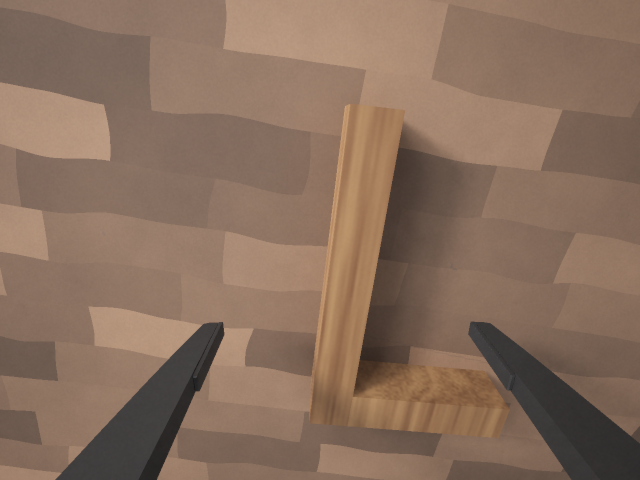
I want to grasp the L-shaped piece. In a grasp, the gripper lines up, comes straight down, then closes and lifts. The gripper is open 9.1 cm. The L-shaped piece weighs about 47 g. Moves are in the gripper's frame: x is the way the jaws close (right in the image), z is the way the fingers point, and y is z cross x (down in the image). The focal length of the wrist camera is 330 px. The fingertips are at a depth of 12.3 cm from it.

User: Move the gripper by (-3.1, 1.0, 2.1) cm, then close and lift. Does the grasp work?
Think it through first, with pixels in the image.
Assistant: Open fingertips: (169, 319) and (375, 319)
Their height above the table: 0.7 cm
Way in: clear.
The fingers overlap it by 1.7 cm from their tips.
Width at the pads: 1.6 cm
Once gripped, the pads press on it head-on.
Weight: about 47 g
Center of mass: (374, 324), 1.5 cm horizontally from the middle of where it's gripped
The pads can hold that.
Answer: Yes.

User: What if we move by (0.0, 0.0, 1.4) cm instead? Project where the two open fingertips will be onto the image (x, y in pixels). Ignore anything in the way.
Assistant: (233, 307) and (454, 307)

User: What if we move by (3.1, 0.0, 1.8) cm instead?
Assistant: (308, 302) and (523, 301)

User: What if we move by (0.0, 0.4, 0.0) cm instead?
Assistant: (225, 336) and (467, 335)

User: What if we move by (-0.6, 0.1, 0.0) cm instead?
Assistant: (208, 329) and (453, 328)

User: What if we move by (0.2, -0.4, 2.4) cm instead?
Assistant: (242, 288) and (451, 288)
